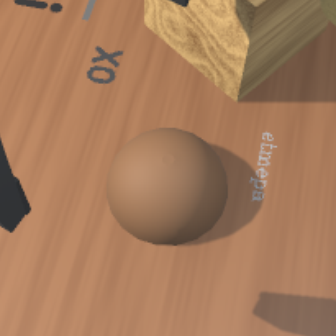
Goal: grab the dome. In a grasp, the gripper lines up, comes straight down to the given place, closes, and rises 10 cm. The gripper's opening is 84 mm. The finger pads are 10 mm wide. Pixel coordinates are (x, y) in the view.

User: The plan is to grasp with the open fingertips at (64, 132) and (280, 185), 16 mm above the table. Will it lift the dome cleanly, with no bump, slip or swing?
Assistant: No
